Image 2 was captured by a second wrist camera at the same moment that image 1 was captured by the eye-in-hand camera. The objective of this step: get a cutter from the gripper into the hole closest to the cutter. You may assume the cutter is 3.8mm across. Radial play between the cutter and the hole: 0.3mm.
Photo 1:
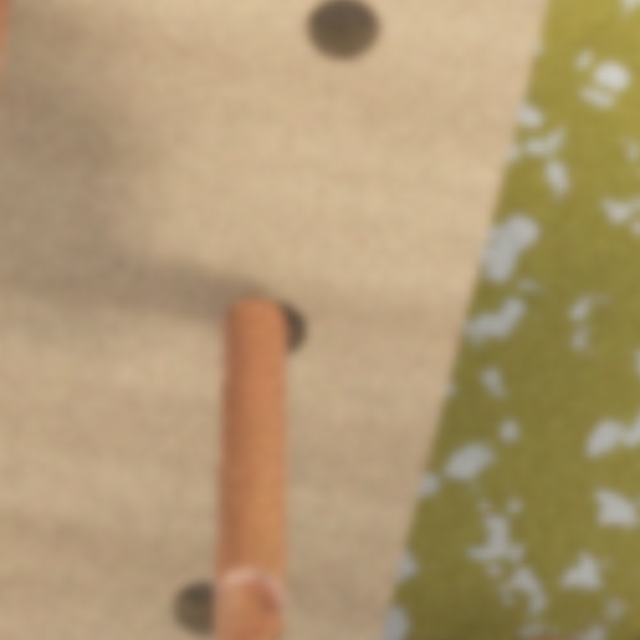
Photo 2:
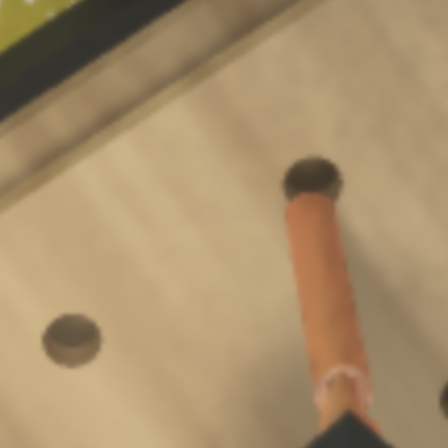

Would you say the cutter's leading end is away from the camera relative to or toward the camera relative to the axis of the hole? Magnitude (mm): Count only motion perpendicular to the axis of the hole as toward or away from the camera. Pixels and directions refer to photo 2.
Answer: 2 mm away
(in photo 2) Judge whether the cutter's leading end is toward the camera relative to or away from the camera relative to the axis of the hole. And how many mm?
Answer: 2 mm away
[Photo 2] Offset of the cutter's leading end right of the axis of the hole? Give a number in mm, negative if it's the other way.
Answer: -1
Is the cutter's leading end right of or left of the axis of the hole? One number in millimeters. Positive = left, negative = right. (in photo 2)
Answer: +1
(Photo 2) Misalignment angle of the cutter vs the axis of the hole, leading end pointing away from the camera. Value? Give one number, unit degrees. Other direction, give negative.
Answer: -1
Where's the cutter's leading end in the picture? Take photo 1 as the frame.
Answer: (254, 321)
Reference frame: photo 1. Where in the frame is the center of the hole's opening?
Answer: (271, 330)
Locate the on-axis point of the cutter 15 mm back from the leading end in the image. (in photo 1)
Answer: (252, 469)
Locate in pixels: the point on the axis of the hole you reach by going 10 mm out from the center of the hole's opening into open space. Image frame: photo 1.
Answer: (274, 426)
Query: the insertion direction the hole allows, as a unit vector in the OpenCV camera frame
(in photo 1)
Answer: [0.00, -0.41, 0.91]
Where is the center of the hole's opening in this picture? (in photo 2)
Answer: (312, 184)
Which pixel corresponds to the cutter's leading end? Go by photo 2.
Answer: (310, 213)
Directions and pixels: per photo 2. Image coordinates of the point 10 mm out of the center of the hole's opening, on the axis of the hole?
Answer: (322, 243)
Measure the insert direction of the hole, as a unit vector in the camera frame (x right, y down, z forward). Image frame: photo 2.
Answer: [-0.09, -0.22, 0.97]
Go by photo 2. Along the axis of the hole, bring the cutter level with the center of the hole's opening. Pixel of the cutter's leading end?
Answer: (308, 207)
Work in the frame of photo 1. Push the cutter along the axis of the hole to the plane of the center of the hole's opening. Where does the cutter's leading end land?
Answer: (254, 310)
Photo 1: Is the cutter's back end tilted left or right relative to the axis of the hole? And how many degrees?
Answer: 1° left
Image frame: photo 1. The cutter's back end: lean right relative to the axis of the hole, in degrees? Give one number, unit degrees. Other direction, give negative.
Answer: -1
